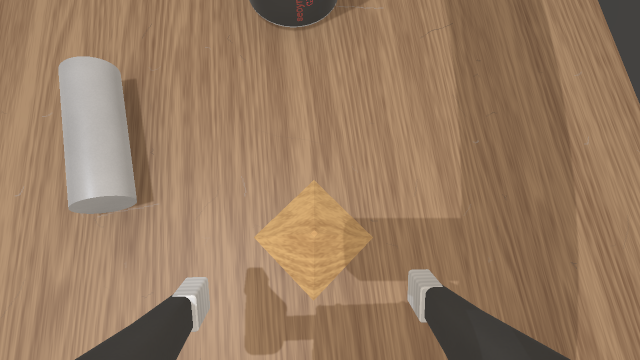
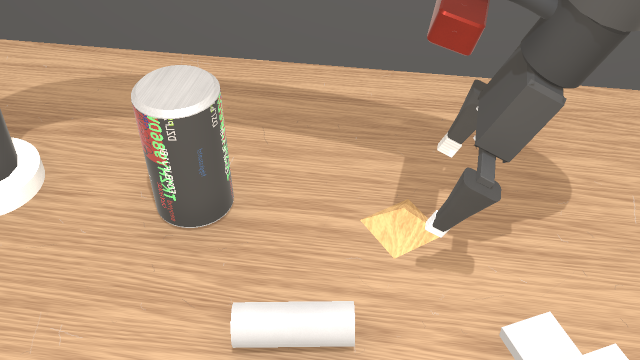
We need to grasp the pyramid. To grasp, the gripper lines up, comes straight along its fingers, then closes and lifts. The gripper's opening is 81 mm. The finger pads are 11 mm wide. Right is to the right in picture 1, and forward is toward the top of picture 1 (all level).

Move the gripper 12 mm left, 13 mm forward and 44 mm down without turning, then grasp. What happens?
It slips out of the fingers as they lift.

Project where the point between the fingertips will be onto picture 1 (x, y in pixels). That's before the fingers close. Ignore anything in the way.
[287, 259]
